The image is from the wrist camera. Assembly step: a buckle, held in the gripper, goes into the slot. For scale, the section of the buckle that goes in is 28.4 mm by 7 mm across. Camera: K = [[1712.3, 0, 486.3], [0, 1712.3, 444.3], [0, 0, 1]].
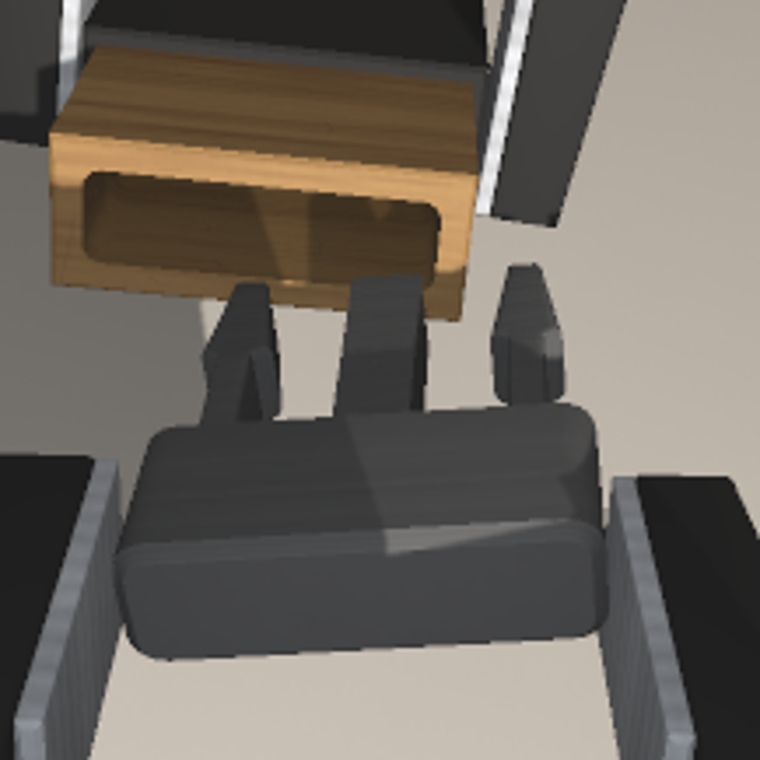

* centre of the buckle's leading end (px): [391, 310]
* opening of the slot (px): [261, 232]
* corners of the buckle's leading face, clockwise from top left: [233, 283], [541, 262], [545, 336], [247, 355]
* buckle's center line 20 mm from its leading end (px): [377, 443]
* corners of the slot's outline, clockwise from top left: [81, 168], [443, 203], [433, 294], [81, 261]
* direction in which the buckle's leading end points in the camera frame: [0.01, -0.56, 0.83]
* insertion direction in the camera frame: [-0.03, -0.51, 0.86]
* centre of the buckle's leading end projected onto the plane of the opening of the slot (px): [392, 294]

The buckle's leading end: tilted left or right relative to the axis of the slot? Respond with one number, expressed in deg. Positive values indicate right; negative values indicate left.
+1

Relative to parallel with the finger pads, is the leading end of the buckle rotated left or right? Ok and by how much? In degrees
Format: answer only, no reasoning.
3° right

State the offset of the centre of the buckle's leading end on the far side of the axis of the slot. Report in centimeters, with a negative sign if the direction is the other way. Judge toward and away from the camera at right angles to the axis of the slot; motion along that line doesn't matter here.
+0.4

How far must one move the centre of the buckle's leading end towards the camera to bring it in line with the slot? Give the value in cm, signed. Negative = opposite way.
+0.4

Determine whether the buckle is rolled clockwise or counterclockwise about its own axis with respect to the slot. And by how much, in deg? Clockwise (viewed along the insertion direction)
11° counterclockwise

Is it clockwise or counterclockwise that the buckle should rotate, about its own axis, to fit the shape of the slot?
clockwise

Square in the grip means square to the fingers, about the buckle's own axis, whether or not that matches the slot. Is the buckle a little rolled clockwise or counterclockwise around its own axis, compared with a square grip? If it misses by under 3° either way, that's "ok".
counterclockwise

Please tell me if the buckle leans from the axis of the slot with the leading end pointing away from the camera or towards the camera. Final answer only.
towards
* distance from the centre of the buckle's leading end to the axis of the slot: 1.2 cm
